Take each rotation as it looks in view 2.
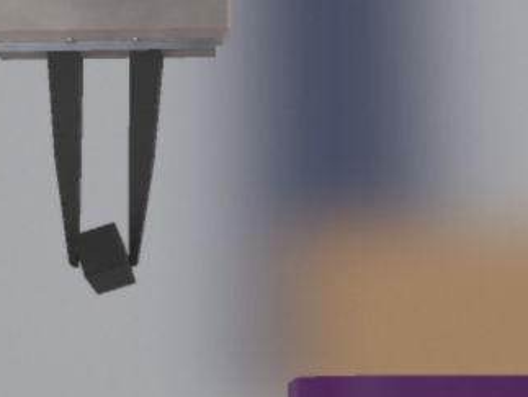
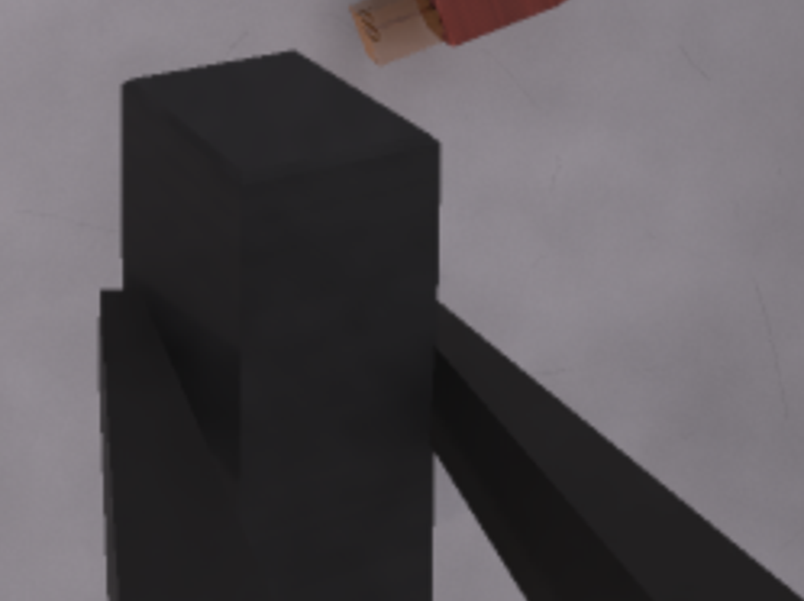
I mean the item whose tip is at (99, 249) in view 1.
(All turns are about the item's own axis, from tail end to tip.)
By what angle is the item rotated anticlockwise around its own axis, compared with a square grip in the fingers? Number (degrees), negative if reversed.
17.9

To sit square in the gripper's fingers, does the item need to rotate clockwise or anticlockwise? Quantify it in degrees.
17.9° clockwise
